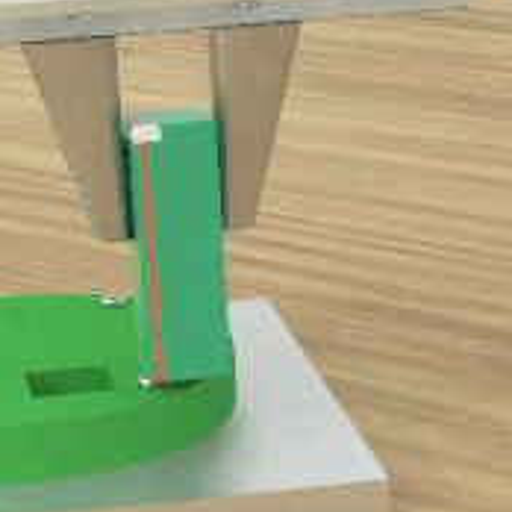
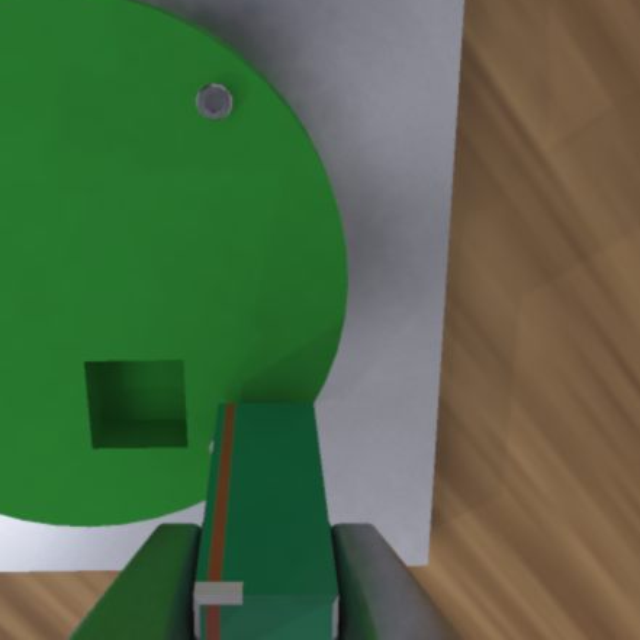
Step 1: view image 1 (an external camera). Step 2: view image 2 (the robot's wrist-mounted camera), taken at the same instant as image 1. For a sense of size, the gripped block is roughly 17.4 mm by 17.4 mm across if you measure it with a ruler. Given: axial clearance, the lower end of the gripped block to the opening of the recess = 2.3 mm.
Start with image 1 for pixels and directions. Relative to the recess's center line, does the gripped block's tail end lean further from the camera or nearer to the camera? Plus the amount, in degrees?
2 deg further
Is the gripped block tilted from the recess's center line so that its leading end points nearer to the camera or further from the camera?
Nearer
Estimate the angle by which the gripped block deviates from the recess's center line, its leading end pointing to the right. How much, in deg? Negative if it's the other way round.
1
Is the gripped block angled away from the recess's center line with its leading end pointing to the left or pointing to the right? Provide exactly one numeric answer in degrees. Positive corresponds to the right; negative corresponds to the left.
1
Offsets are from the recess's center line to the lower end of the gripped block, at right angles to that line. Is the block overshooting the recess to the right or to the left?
right
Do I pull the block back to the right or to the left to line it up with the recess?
left
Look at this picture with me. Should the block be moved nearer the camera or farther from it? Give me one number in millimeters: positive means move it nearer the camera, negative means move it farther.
-4.7 mm
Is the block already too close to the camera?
Yes
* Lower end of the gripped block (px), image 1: (185, 370)
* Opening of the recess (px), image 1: (70, 381)
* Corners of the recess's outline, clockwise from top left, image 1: (24, 373), (107, 365), (118, 389), (32, 398)
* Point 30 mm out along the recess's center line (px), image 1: (61, 245)
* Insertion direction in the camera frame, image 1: [0.04, 0.96, 0.28]
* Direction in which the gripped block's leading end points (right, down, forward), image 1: [0.05, 0.97, 0.25]
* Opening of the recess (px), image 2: (136, 405)
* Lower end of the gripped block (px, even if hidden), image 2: (266, 444)
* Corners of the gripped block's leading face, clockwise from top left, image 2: (222, 405), (309, 405), (308, 482), (223, 482)
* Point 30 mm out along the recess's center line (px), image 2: (108, 498)
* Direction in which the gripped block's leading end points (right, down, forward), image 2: [0.00, -0.30, 0.95]
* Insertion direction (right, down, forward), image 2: [-0.01, -0.33, 0.94]
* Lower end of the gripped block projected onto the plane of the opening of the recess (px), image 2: (266, 438)
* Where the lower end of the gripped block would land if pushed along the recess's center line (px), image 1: (186, 380)
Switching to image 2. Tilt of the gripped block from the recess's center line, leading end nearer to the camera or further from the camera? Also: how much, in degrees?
2 deg further
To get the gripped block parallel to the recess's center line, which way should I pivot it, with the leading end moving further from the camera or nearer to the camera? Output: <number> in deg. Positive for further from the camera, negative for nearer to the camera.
-2
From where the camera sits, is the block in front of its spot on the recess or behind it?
behind
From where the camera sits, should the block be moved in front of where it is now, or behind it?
in front
